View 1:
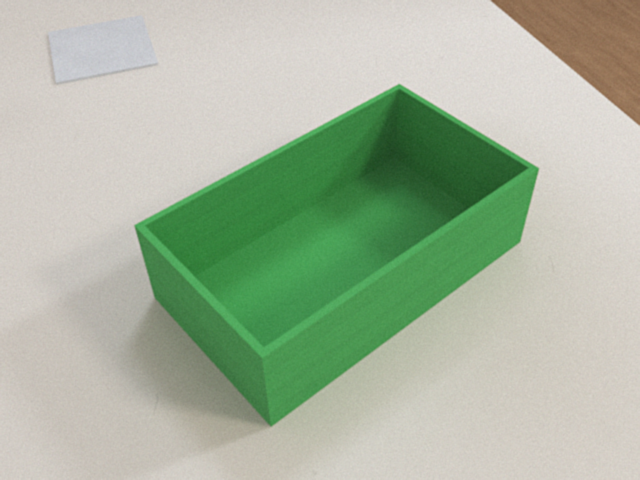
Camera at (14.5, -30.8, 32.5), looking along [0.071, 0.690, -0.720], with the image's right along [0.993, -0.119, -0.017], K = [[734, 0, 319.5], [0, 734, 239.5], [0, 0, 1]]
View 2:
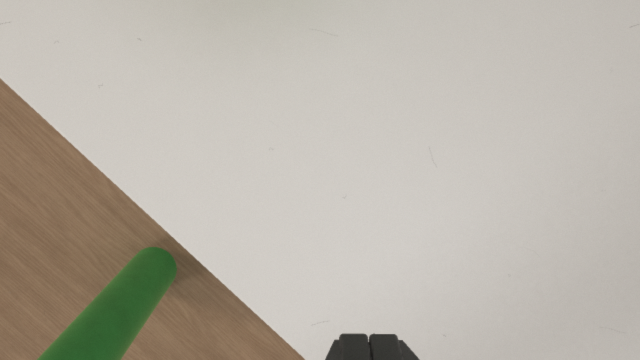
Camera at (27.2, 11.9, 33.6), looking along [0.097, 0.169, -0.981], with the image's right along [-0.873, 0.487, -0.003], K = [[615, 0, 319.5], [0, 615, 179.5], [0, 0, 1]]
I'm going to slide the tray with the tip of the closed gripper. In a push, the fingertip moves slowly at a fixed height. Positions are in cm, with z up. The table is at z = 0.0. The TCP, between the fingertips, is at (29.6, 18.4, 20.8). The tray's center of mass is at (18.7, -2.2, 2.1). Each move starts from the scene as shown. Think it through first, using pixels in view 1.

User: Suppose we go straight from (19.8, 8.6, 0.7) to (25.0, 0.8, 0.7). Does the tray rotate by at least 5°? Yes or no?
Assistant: Center of mass: (342, 244)
Path: (337, 144) to (437, 216)
Looking along the push, its line passes 6.9 cm left of the center of mass.
Pushing on the left turns it clockwise.
Answer: Yes

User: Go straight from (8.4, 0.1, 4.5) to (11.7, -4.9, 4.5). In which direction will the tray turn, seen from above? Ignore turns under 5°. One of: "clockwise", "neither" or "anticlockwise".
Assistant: Center of mass: (342, 244)
Path: (155, 205) to (216, 263)
Looking along the push, its line passes 7.3 cm right of the center of mass.
Pushing on the right turns it counterclockwise.
Answer: anticlockwise

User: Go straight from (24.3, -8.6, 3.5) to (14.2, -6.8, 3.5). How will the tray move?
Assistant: Center of mass: (342, 244)
Path: (471, 306) to (267, 299)
Looking along the push, its line passes 5.3 cm left of the center of mass.
Pushing on the left turns it clockwise.
Answer: It slides, and turns clockwise by about 25° (seen from above).

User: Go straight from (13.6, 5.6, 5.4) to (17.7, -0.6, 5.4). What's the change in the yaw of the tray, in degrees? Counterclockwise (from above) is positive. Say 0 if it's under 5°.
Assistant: Center of mass: (342, 244)
Path: (241, 124) to (320, 185)
The line of the push goes through the center of mass.
That leaves almost no lever to turn it.
Answer: 0
